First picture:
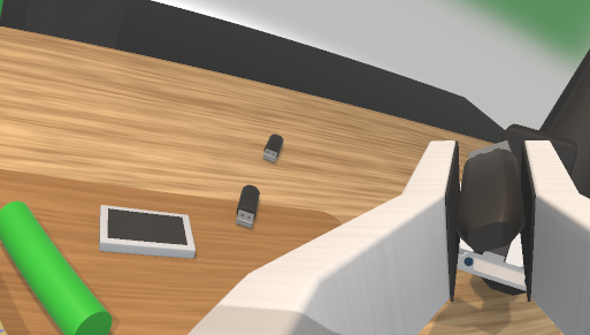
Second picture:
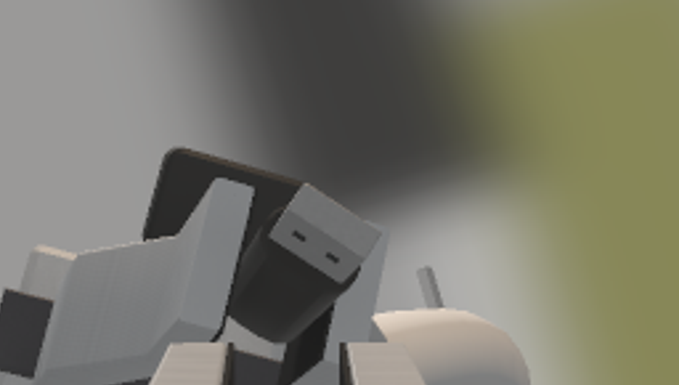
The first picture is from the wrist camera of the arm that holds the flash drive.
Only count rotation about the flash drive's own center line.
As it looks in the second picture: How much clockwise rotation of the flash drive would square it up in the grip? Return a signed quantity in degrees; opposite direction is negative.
-18
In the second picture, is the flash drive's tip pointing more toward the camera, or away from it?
toward
